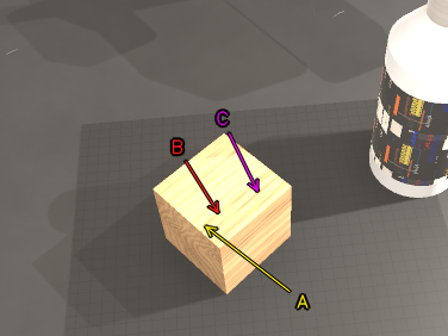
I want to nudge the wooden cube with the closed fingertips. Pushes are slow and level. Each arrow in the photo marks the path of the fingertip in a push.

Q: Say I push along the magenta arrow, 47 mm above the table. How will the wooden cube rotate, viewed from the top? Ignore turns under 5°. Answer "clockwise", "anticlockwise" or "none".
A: clockwise
